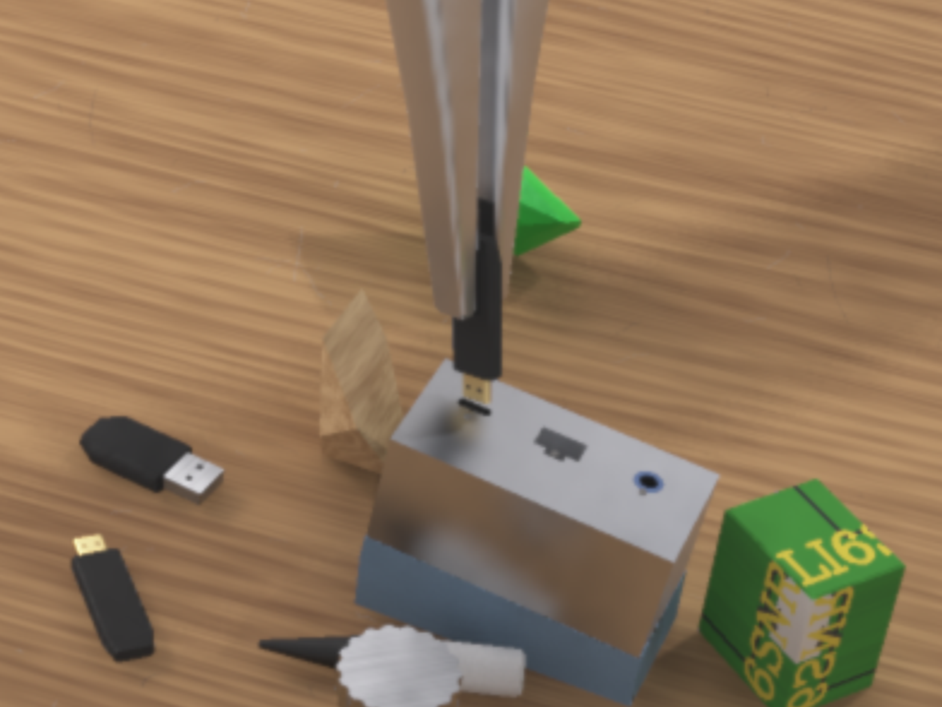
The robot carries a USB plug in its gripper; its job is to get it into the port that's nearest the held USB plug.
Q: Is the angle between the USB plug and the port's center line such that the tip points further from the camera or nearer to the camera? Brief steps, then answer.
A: If it were straight, the USB plug would be seen about 49° from end-on
It's seen about 66° from end-on
Its back end leans 66 - 49 = 17° further from the camera, so its tip points nearer to the camera
Answer: nearer
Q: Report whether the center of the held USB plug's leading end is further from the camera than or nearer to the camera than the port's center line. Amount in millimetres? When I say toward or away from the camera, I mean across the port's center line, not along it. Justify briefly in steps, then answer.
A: Tip at [477, 399], port at [474, 407]
Gap along the axis ≈ 2.5 mm
Pushed straight in, it lands at [475, 406]
Its miss has a component of 0.8 px further from the camera
Scale that way ≈ 2.65 px/mm
Offset = 0.8 / 2.65 = 0.3 mm
Answer: further, 0.3 mm
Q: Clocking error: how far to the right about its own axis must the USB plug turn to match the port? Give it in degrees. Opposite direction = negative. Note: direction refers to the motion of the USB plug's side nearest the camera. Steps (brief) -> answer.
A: Across its tip, its midline runs from [464, 395] to [489, 403]
Matched to the port, that would run from [461, 397] to [492, 401]
So it's rolled about 20° to the left
Answer: 20
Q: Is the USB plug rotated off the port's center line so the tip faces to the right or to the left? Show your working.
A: Tip at [477, 399]
20 mm back along its center line: [477, 324]
If it were straight, that would be at [493, 338]
The difference has a component of 19.9 px to the left
At about 4.14 px/mm, that's 19.9 / 4.14 = 4.8 mm
Its back end leans asin(4.8 / 20) = 14° that way, so its tip points to the right
Answer: right
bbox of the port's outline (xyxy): [457, 398, 491, 416]
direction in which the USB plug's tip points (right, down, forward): [0.04, 0.92, 0.38]
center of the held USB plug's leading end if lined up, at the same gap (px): [476, 400]
